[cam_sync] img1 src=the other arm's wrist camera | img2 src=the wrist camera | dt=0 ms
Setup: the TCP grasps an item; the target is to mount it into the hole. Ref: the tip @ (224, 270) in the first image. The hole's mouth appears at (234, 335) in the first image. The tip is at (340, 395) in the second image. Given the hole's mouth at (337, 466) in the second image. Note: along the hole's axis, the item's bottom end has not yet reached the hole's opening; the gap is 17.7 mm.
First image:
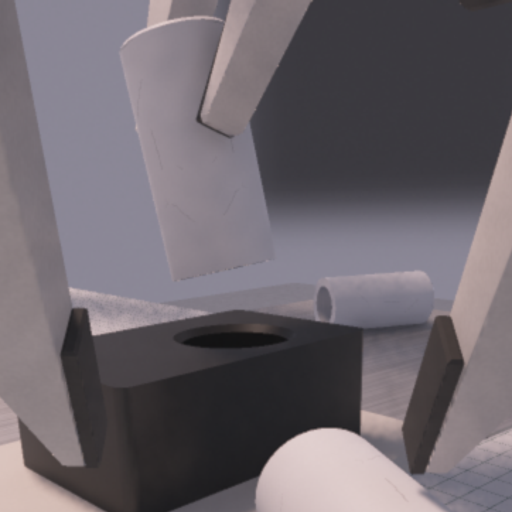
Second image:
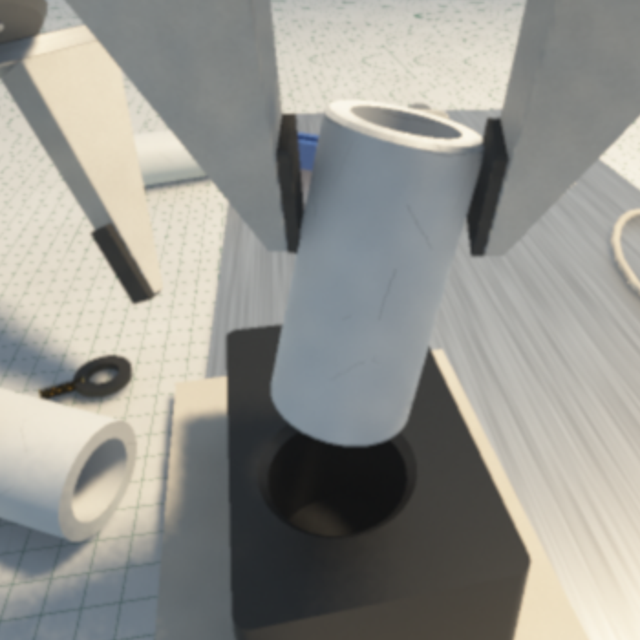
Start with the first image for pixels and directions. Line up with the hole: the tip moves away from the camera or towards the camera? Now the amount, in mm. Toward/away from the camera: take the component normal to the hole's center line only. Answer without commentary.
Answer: 0.6 mm away
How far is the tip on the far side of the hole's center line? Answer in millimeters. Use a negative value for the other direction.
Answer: -0.6
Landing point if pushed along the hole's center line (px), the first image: (226, 335)
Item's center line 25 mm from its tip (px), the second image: (366, 287)
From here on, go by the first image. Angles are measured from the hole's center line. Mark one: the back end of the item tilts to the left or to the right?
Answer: left
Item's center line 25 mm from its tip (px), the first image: (203, 173)
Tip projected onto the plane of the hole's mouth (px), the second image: (340, 458)
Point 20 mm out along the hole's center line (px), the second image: (337, 394)
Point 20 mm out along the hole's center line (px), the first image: (232, 260)
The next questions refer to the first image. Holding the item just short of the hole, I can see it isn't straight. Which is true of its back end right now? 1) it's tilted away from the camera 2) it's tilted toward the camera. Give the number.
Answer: 1
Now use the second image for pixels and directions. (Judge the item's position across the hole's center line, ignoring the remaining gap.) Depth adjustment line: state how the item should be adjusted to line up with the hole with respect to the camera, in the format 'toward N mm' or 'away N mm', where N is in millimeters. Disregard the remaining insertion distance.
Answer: toward 2.1 mm
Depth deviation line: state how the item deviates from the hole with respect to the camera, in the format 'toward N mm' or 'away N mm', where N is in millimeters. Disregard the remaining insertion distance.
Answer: away 2.1 mm
